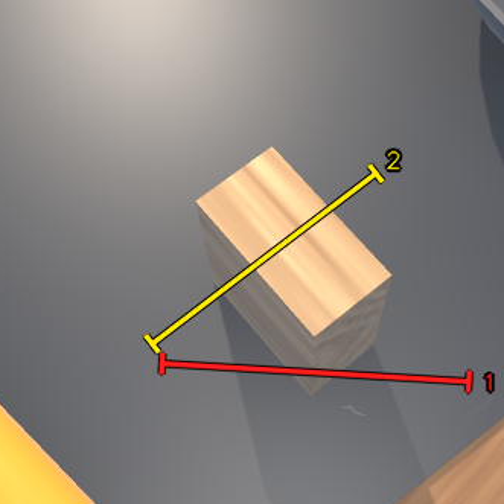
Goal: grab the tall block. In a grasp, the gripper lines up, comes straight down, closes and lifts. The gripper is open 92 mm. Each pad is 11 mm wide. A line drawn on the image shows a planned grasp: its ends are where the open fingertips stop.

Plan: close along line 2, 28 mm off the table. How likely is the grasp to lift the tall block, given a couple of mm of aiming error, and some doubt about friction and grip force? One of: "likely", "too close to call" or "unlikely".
likely
